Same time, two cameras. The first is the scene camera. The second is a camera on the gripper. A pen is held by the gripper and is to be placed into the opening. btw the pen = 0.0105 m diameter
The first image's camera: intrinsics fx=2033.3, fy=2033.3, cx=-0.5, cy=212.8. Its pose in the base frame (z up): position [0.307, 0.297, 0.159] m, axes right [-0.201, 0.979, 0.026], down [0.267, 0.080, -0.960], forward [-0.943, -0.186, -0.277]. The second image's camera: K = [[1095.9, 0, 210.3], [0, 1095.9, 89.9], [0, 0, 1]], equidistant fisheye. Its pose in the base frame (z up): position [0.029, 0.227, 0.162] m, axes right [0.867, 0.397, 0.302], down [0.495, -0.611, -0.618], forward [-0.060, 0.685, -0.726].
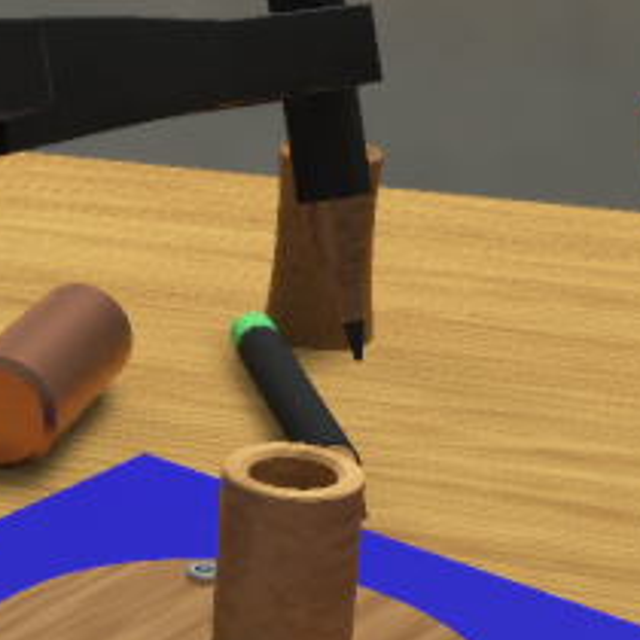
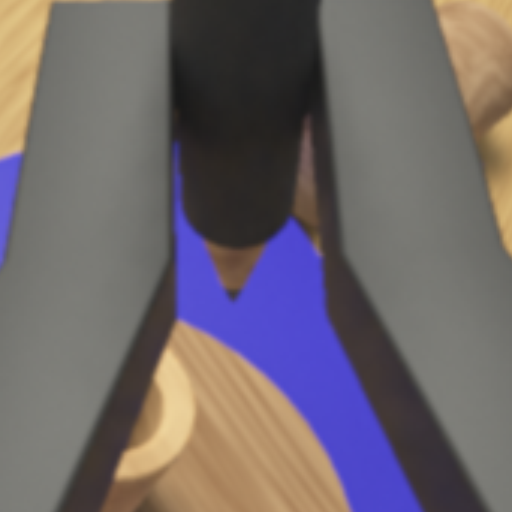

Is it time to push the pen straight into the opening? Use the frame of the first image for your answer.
Not yet. Swing the pen's top 12 degrees right and 14 degrees towards the camera, pivoting on its lower end. Move the pen 8.0 mm left and 5.8 mm away from the camera. Then push it straight in.
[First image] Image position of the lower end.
(358, 361)
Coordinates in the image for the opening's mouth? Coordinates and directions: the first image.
(293, 468)
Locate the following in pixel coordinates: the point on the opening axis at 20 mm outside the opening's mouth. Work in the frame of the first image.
(302, 339)
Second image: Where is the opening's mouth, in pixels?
(113, 398)
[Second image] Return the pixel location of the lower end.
(232, 297)
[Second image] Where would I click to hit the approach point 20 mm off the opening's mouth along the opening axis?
(157, 325)
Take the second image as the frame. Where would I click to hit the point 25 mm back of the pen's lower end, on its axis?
(237, 186)
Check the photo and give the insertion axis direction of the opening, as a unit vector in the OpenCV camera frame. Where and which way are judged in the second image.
[-0.30, 0.62, 0.73]
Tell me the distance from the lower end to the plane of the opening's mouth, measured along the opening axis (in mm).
19.5
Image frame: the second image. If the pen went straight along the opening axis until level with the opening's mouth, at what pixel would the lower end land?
(182, 371)
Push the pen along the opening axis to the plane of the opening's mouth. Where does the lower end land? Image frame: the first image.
(348, 490)
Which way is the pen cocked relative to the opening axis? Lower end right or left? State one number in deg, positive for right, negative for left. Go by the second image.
17
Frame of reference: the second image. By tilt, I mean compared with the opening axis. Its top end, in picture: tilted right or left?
left
